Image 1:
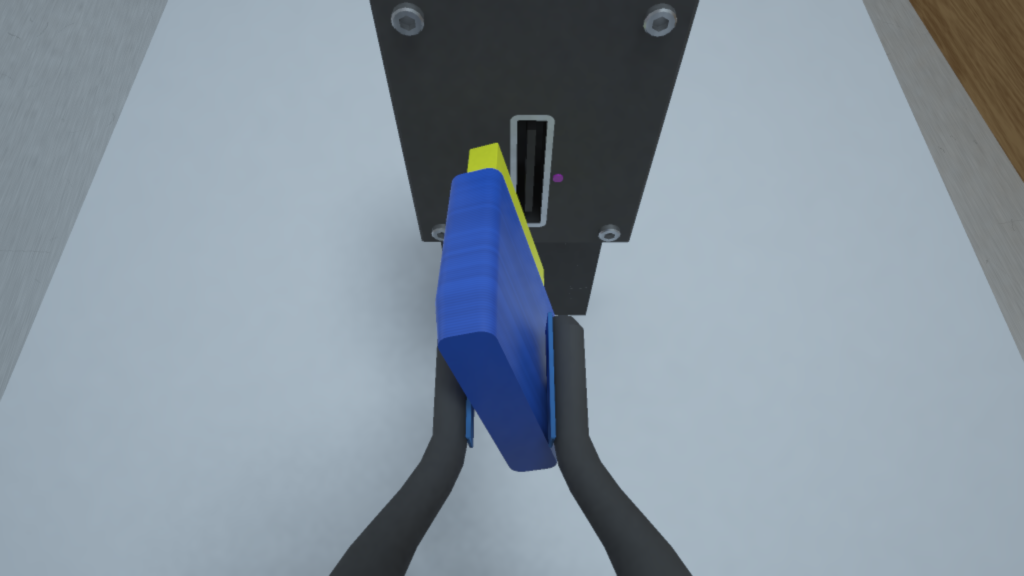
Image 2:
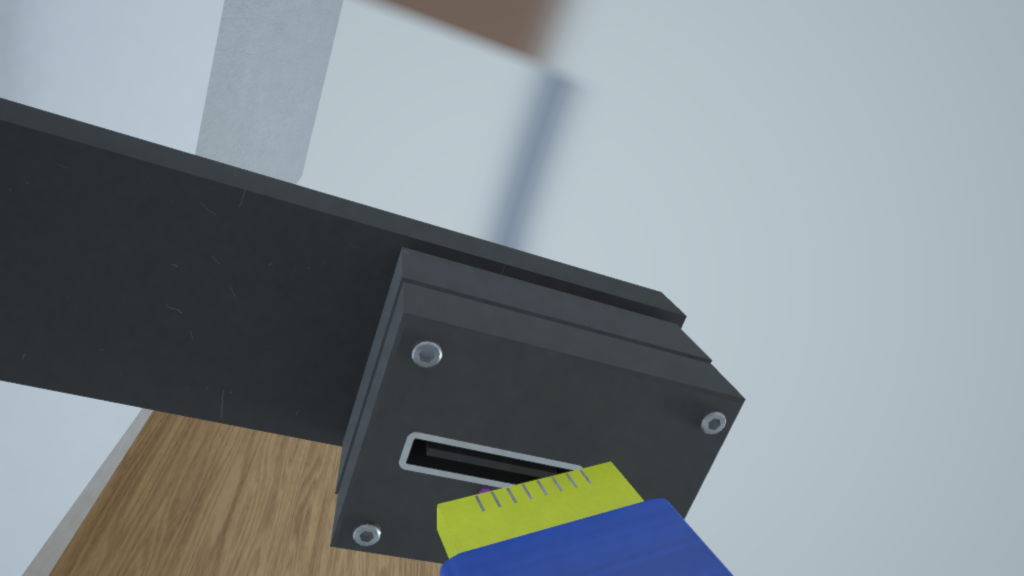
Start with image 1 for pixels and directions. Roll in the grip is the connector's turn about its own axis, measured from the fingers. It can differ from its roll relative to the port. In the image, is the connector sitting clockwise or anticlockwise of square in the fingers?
anticlockwise

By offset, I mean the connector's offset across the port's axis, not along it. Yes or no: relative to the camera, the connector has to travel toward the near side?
No

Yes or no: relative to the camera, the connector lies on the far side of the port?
No

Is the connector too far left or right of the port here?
left

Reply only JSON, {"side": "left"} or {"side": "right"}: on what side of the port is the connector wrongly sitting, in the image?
{"side": "left"}

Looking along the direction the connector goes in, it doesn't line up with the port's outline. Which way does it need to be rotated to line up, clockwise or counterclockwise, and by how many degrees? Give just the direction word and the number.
clockwise 17

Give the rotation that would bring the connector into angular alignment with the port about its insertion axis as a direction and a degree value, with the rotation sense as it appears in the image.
clockwise 17 deg

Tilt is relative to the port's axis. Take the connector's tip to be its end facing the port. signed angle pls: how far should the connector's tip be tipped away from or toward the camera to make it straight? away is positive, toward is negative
-15°

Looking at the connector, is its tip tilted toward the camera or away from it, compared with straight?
away

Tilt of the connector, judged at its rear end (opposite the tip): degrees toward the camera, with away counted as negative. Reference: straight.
15°
